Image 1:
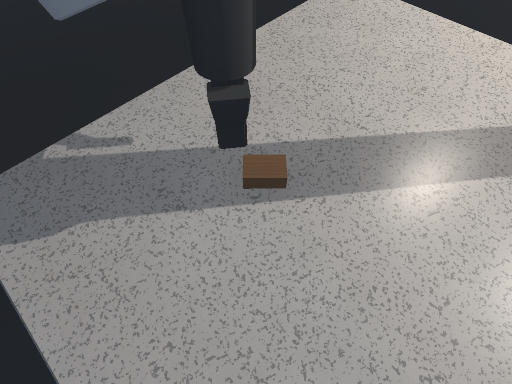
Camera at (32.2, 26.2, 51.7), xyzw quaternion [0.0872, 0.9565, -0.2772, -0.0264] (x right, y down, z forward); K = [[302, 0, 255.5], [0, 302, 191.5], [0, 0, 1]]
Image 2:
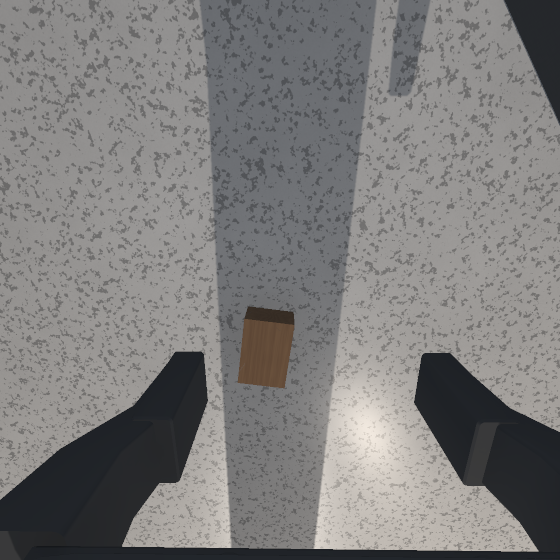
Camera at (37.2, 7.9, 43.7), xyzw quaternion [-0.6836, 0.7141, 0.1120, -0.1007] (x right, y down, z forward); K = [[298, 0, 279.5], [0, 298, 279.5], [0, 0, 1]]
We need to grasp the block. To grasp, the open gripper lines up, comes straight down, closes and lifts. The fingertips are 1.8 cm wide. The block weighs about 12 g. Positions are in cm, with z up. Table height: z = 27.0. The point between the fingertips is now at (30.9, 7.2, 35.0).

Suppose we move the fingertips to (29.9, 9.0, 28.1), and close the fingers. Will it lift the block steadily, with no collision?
Yes
